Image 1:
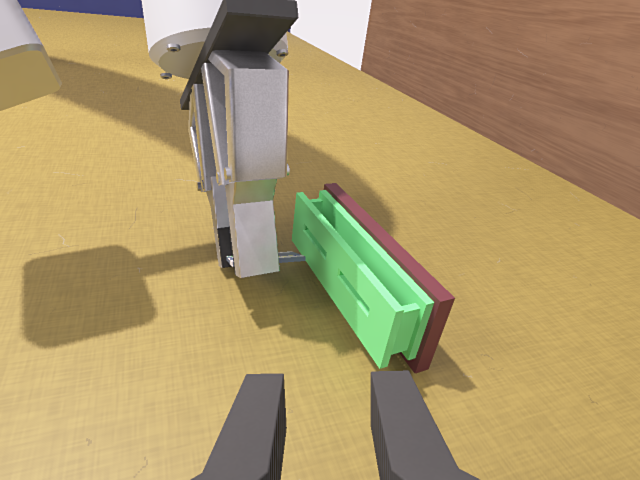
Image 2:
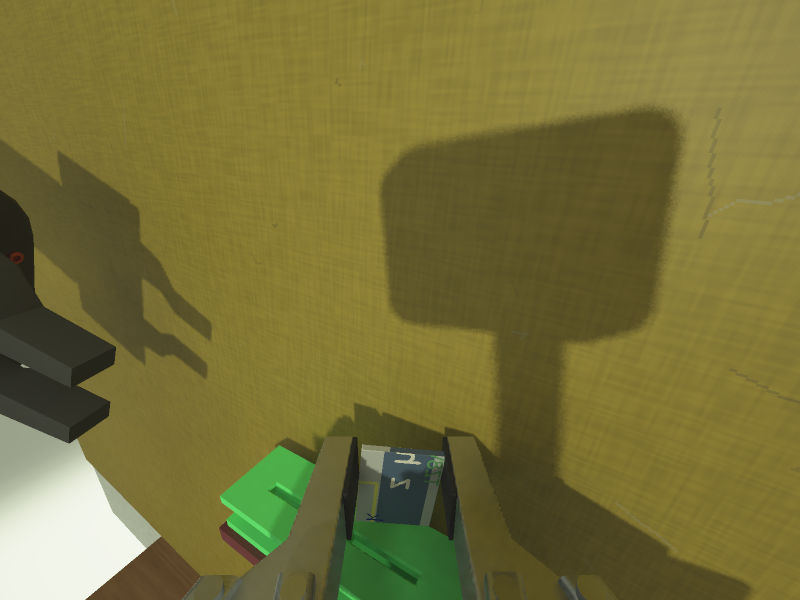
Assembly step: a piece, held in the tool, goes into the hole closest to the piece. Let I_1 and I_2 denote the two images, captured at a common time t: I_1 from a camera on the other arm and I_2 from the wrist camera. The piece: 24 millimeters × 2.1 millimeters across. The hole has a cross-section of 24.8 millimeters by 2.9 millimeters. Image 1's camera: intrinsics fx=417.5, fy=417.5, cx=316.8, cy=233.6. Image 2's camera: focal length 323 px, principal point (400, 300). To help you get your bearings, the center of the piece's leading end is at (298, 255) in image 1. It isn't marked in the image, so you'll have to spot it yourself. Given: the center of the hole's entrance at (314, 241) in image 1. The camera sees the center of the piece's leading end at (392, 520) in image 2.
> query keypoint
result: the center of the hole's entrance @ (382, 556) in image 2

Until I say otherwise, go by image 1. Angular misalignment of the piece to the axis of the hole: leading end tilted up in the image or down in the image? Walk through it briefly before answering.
Leading end at (298, 255)
30 mm back along its center line: (233, 260)
If it were straight, that would be at (235, 265)
The difference has a component of 5.2 px up in the image
At about 2.26 px/mm, that's 5.2 / 2.26 = 2.3 mm
Its back end leans asin(2.3 / 30) = 4° that way, so its leading end points down in the image
=> down
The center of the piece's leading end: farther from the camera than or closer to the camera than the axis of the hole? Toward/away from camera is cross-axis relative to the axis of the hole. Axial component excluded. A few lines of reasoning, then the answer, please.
Image 1: leading end at (298, 255), hole at (314, 241)
Image 2: leading end at (392, 520), hole at (382, 556)
Let g be the gap along the axis, d the offset away from image 1's camera, and s the offset downward in image 1
s ≈ 5.7 mm
In image 1 it looks 8.3 mm out along the axis: 0.92 g + 0.4 d - 0.01 s = 8.3
In image 2 it looks 3.5 mm across the axis (right is positive): 1.0 d - 0.04 s = 3.5
Solving: g = 7.5 mm, d = 3.7 mm
=> farther
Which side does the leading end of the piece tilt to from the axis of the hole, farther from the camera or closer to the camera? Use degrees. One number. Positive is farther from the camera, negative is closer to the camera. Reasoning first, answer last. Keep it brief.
Leading end at (298, 255)
30 mm back along its center line: (233, 260)
If it were straight, that would be at (235, 265)
The difference has a component of 1.6 px farther from the camera
At about 0.49 px/mm, that's 1.6 / 0.49 = 3.3 mm
Its back end leans asin(3.3 / 30) = 6° that way, so its leading end points closer to the camera
=> -6
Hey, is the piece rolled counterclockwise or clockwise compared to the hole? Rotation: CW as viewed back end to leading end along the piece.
counterclockwise
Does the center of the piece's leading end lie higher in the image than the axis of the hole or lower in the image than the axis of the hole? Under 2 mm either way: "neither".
lower
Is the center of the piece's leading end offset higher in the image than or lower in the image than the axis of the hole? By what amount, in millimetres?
5.7 mm lower
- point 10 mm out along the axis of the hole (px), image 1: (294, 243)
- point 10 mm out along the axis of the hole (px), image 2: (381, 534)
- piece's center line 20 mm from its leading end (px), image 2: (399, 479)
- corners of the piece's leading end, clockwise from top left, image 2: (355, 514), (428, 519), (428, 526), (354, 521)
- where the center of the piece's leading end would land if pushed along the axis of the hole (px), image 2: (392, 536)
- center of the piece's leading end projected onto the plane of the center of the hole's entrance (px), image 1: (313, 253)
